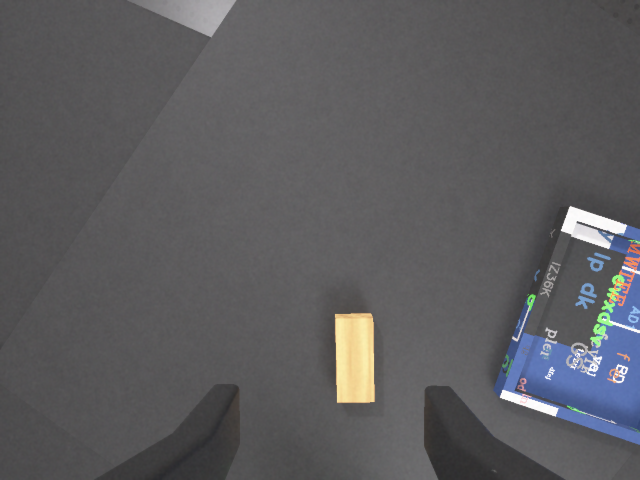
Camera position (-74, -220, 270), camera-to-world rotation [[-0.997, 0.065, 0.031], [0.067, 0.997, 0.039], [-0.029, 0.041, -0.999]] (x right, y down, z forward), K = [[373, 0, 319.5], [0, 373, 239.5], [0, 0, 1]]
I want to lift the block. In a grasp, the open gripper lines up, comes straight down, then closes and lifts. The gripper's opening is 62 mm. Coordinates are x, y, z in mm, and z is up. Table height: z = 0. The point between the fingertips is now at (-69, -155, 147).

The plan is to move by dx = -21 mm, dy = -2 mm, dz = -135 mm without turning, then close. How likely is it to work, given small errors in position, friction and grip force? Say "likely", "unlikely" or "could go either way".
could go either way

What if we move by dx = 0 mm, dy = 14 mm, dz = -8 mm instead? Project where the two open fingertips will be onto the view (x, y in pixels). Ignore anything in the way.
(248, 442) and (420, 444)

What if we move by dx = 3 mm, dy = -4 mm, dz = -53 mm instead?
(259, 351) and (388, 352)

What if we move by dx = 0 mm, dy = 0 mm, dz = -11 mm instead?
(247, 400) and (416, 402)
